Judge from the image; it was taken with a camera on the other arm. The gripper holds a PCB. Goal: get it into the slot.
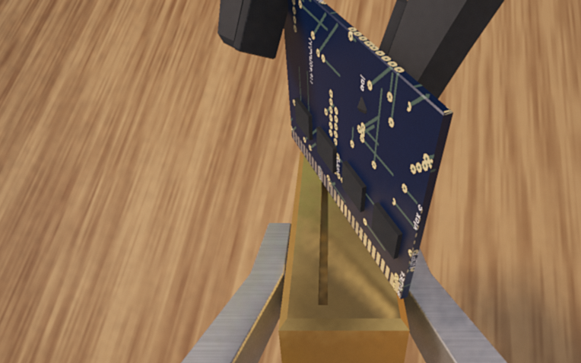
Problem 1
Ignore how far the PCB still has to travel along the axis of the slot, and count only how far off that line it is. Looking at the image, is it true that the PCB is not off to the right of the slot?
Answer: No
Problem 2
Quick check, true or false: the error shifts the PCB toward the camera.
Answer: True
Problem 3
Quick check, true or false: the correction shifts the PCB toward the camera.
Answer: False
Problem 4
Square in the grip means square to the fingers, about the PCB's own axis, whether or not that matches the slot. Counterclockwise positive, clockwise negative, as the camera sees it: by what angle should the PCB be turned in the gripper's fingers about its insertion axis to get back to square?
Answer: 23°
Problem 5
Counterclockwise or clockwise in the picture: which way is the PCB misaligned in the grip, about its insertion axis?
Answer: clockwise
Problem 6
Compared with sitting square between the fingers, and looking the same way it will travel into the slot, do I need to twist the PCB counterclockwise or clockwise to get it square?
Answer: counterclockwise
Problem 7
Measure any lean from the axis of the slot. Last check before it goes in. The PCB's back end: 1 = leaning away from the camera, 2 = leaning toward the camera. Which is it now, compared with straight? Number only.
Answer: 2
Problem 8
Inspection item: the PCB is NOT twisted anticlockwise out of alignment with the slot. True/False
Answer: False
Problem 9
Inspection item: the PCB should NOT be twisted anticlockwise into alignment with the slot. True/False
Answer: True
